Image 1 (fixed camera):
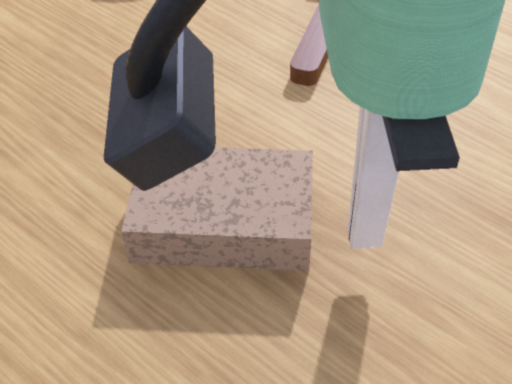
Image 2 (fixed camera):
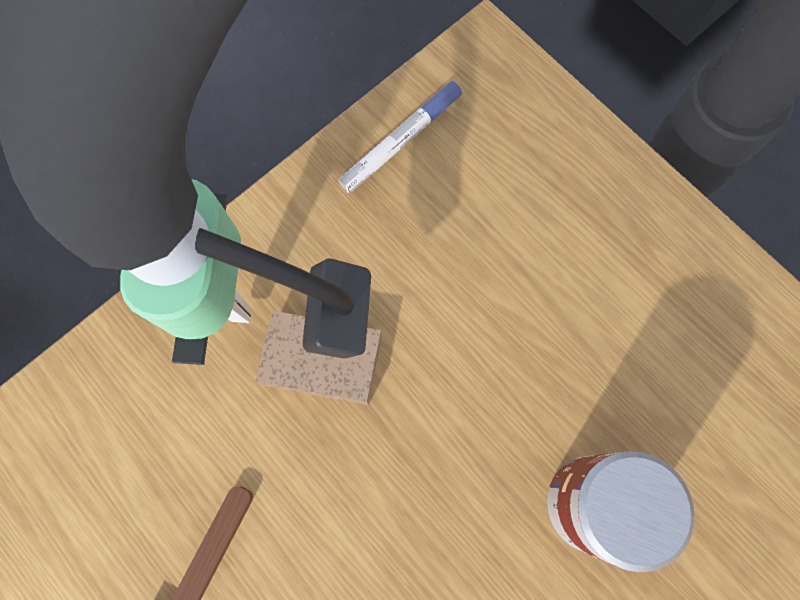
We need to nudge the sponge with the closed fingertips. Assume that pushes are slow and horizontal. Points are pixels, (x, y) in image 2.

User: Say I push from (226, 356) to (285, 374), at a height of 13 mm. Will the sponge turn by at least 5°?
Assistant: Yes.
